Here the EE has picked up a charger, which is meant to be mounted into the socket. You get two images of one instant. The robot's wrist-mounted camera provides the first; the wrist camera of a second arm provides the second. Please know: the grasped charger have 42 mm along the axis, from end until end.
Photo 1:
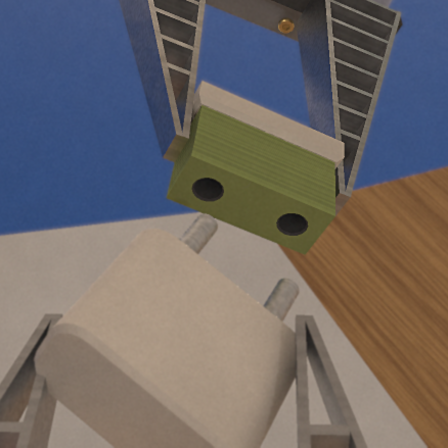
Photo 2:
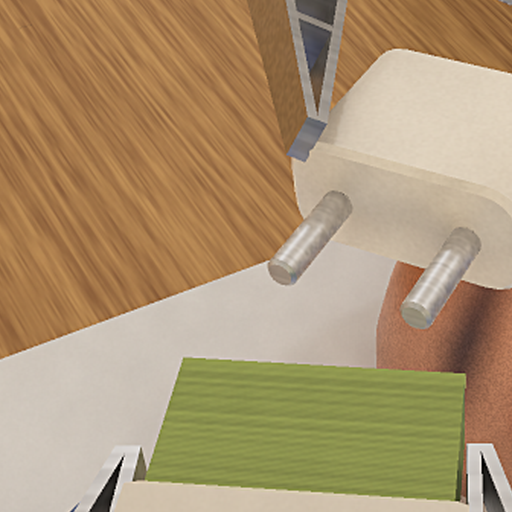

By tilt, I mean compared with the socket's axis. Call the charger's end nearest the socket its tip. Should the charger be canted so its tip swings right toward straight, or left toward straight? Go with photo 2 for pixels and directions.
Right
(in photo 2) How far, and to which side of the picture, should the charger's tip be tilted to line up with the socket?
21° to the right
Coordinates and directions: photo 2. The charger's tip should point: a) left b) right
b
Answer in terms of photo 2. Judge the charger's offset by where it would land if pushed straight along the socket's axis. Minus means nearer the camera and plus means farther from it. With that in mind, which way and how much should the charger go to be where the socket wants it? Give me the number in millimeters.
+2 mm
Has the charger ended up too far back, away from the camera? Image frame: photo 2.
No
